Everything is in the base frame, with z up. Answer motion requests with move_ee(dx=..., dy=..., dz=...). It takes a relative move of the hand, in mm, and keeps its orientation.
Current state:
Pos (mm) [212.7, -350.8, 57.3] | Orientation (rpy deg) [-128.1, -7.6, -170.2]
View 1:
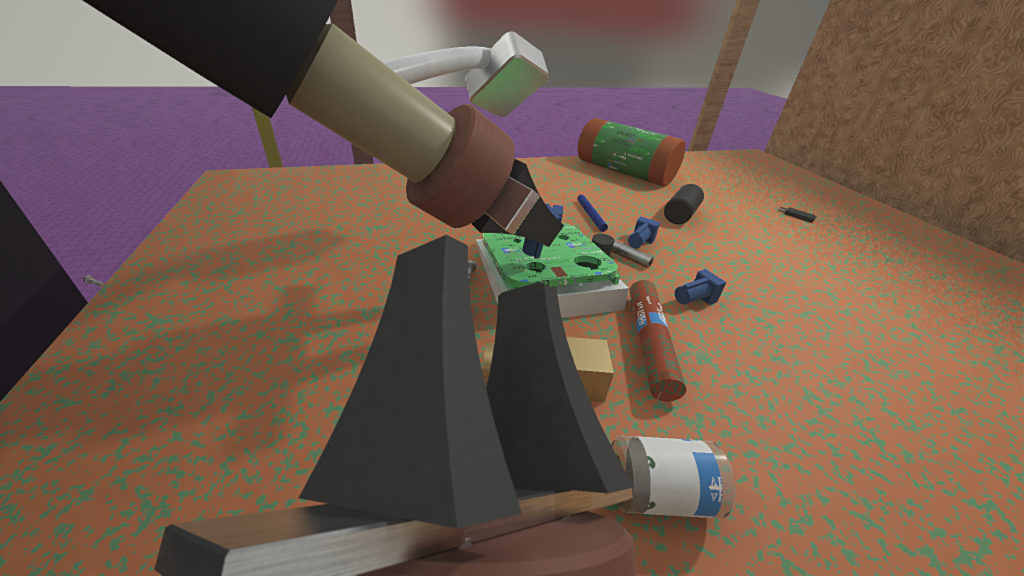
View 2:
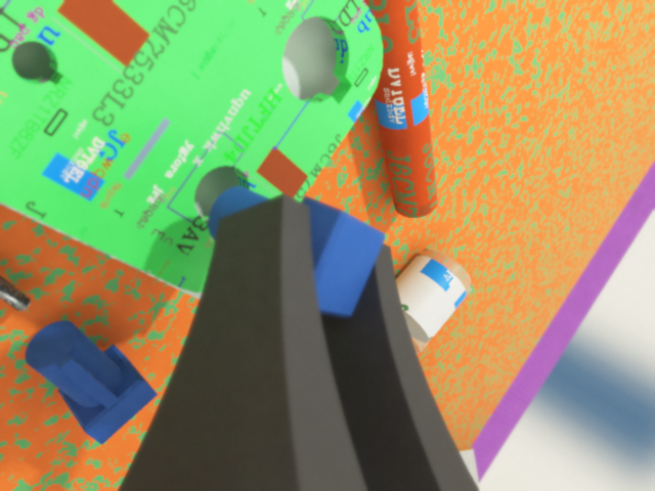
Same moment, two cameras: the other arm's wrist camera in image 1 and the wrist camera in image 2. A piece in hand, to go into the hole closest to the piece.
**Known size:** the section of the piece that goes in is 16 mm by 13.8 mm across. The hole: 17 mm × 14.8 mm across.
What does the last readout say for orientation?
[-128.1, -7.6, -170.2]
